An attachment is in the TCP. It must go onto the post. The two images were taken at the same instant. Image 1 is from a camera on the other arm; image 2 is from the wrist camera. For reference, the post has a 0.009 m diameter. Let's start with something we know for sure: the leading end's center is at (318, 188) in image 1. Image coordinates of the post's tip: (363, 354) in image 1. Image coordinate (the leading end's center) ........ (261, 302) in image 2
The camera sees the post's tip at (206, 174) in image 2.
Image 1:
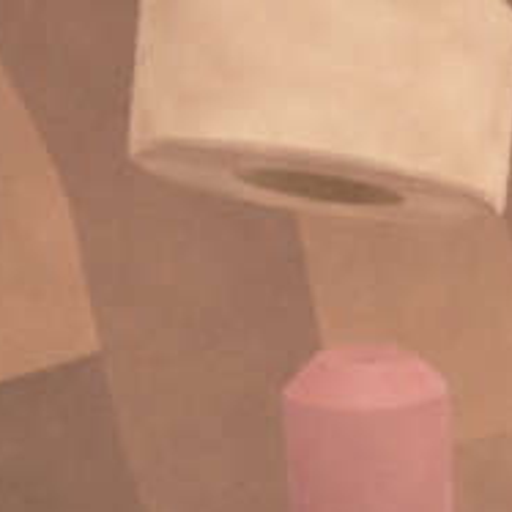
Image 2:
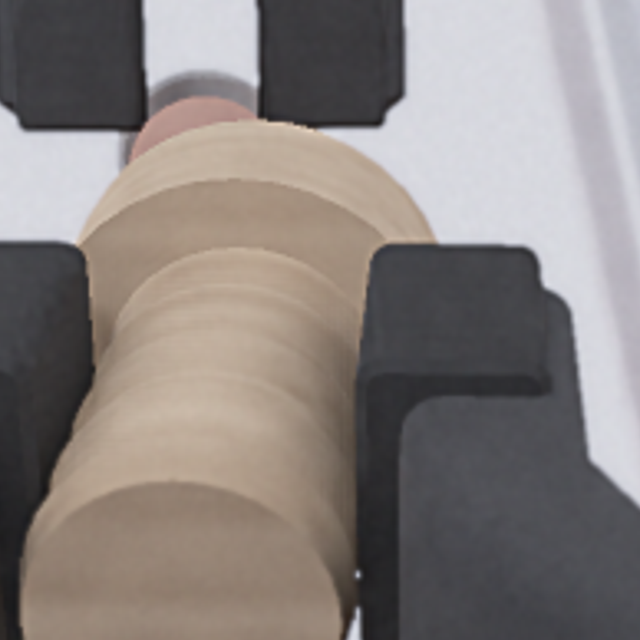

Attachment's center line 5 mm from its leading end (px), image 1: (328, 95)
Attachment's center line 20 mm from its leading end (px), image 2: (220, 465)
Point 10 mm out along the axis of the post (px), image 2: (206, 181)
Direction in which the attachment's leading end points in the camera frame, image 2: [0.01, -0.42, 0.91]
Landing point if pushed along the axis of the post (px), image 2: (257, 288)
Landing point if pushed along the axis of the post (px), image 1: (328, 330)
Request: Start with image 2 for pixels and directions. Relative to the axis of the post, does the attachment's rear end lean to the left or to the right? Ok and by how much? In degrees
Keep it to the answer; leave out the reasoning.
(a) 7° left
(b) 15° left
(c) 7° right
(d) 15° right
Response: a
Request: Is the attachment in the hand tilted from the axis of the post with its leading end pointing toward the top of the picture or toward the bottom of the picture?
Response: Up
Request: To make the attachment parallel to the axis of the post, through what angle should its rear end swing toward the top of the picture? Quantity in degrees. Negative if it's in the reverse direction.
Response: 16
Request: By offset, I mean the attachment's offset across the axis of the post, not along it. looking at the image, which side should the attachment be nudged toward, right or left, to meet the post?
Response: left
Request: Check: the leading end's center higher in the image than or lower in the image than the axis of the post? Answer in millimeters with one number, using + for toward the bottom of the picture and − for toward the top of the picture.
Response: 6.6
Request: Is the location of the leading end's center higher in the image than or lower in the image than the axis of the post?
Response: Lower
